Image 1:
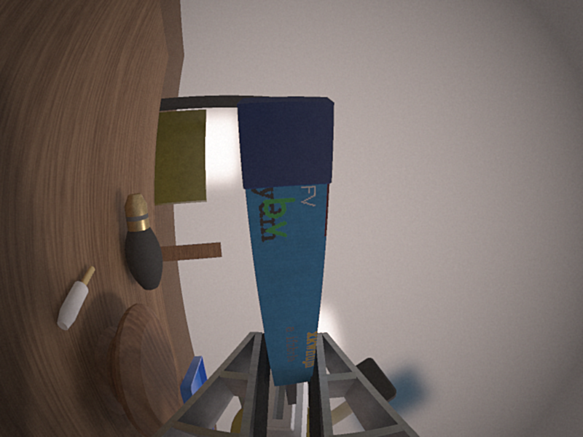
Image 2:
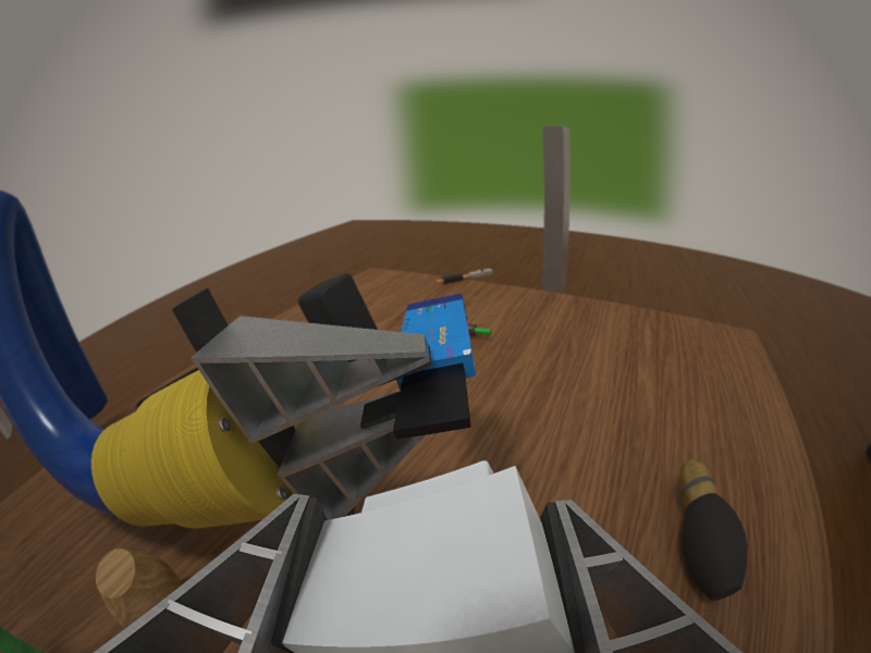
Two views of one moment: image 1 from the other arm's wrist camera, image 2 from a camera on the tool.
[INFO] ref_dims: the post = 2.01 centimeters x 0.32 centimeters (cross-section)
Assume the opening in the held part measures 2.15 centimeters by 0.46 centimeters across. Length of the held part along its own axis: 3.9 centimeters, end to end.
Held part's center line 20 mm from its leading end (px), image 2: (430,572)
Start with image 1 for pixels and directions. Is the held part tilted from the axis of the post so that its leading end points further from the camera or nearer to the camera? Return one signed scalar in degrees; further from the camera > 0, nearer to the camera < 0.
-1
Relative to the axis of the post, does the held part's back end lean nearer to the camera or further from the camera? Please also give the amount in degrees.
1° further
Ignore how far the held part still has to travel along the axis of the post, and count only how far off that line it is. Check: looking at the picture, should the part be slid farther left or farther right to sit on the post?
Farther right
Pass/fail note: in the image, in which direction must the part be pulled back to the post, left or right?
Right
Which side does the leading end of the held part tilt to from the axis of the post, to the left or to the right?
Left
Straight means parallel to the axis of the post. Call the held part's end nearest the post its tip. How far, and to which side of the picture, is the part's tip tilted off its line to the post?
6° to the left
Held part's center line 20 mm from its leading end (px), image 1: (285,408)
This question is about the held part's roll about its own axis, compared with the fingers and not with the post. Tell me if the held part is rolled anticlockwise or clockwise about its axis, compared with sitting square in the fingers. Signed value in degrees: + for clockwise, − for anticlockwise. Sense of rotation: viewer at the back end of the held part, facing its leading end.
-26
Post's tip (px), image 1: (288,382)
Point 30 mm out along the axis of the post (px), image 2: (427,524)
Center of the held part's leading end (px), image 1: (279,398)
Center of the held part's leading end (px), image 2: (434,499)
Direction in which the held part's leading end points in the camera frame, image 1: [-0.12, -0.87, -0.47]
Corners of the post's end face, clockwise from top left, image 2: (392,430), (468,418), (471,427), (396,439)
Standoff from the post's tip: 0.0198 m
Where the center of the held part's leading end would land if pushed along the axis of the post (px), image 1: (276,383)
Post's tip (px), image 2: (431,429)
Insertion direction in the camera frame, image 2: [0.02, -0.39, 0.92]
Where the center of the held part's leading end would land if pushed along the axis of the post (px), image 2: (435,441)
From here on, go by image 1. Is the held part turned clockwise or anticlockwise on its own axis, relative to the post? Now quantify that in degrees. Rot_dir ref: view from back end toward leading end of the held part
13° anticlockwise
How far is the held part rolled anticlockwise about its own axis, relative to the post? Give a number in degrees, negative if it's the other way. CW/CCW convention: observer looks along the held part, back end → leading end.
+13
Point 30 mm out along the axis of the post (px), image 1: (289,403)
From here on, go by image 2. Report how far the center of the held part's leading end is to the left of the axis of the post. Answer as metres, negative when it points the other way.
-0.0012
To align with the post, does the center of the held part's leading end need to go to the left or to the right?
Left
